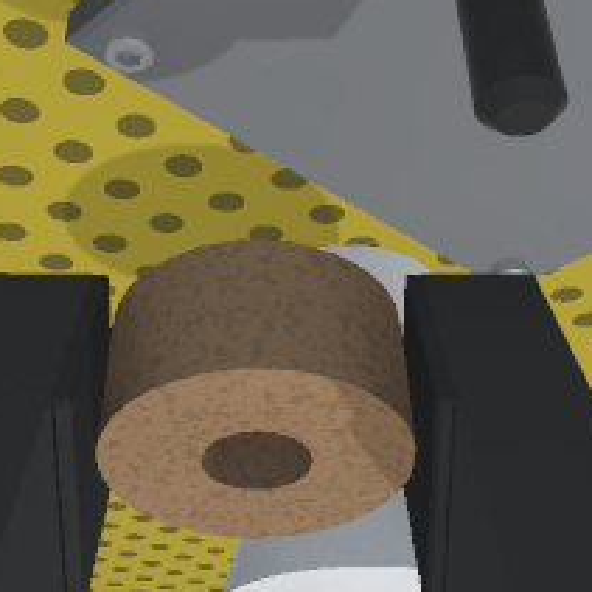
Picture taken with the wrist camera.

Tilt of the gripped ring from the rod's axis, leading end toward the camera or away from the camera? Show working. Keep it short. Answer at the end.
If it were straight, the gripped ring would be seen about 64° from end-on
It's seen about 54° from end-on
Its tail end leans 64 - 54 = 10° toward the camera, so its leading end points away from the camera
So: away
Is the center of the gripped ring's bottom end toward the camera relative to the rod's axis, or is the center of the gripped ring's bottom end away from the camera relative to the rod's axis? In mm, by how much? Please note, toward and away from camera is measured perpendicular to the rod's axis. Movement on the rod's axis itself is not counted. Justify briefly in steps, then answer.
Leading end at (256, 332), rod at (523, 119)
Gap along the axis ≈ 9.3 mm
Pushed straight on, it lands at (257, 253)
Its miss has a component of 112.7 px away from the camera
Scale that way ≈ 5.46 px/mm
Offset = 112.7 / 5.46 = 20.6 mm
So: away, 20.6 mm
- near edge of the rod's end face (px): (525, 101)
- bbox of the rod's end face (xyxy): [494, 101, 553, 136]
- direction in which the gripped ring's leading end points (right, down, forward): [-0.01, -0.63, 0.77]
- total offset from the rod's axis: 34.7 mm
